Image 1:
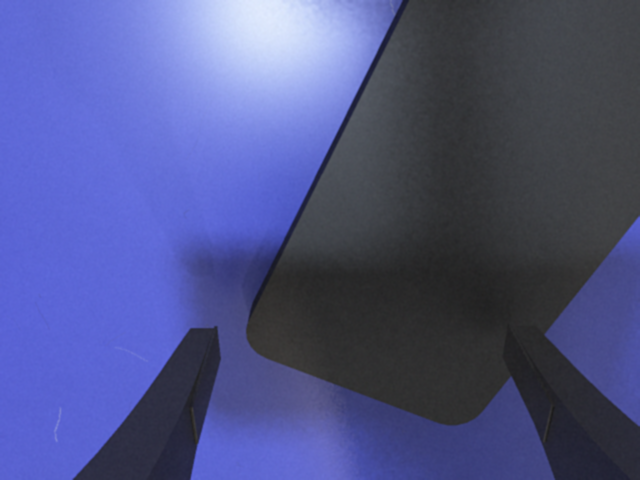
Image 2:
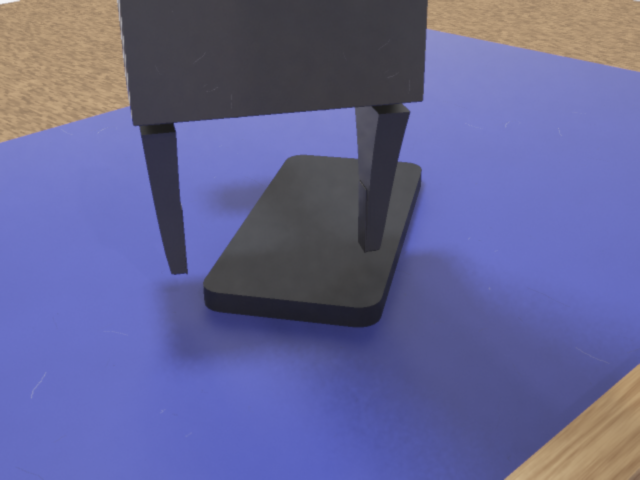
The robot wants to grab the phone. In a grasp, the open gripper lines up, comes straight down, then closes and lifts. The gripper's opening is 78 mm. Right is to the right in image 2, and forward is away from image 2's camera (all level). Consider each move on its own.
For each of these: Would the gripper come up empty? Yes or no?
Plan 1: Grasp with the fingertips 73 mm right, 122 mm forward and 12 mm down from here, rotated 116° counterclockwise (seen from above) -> Yes
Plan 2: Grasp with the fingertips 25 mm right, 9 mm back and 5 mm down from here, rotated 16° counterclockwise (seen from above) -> Yes
